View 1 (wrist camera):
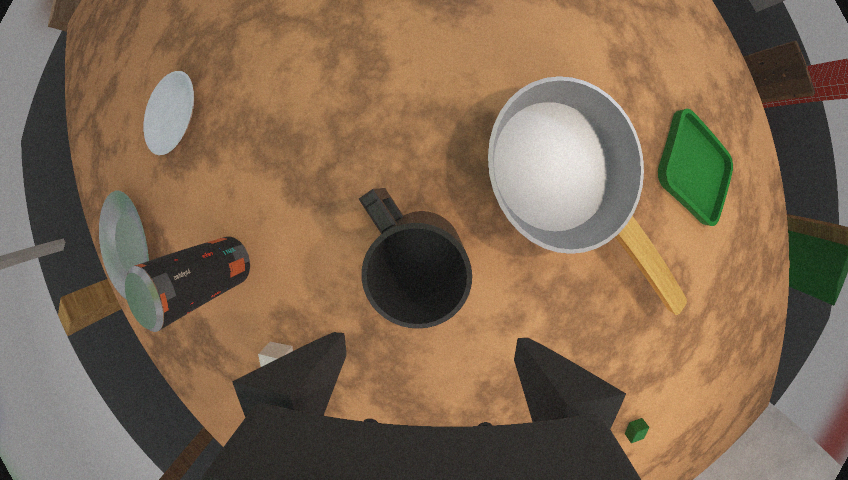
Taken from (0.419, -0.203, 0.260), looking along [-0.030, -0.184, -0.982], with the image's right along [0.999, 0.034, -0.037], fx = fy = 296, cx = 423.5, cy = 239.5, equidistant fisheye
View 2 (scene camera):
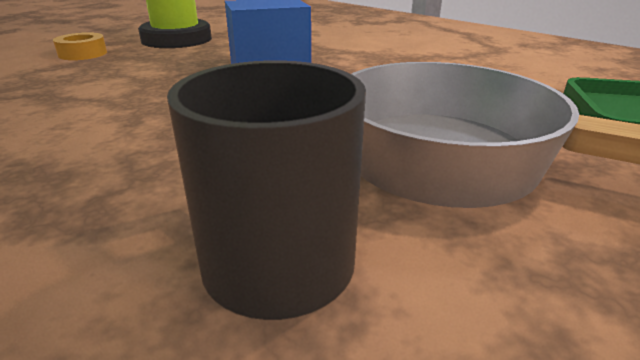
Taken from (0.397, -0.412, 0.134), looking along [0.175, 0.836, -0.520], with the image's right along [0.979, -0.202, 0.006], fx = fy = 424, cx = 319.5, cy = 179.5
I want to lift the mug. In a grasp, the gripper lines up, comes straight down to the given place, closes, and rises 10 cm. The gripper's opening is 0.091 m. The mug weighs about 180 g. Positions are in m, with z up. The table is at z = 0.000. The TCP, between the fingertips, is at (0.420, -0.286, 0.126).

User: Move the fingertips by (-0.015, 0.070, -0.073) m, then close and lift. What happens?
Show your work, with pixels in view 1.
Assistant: Open fingertips: (351, 202) and (479, 204)
Their height above the table: 0.053 m
Way in: clear.
The fingers overlap it by 0.017 m from their tips.
Width at the pads: 0.017 m
Once gripped, the pads press on it head-on.
Weight: about 180 g
Center of mass: (415, 253), 0.049 m horizontally from the middle of where it's gripped
The pads can hold that.
Answer: It's held firmly, and lifts cleanly.

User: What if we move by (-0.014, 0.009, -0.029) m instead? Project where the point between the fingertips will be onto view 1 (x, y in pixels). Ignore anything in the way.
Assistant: (408, 309)

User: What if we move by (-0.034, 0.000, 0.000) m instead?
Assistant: (366, 344)

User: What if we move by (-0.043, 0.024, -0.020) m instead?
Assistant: (356, 289)

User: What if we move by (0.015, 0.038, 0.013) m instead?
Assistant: (468, 292)

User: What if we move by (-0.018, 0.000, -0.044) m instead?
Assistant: (404, 313)

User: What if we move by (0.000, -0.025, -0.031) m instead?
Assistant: (429, 356)

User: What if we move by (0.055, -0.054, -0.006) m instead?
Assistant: (512, 414)

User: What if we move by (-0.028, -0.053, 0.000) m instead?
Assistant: (380, 416)
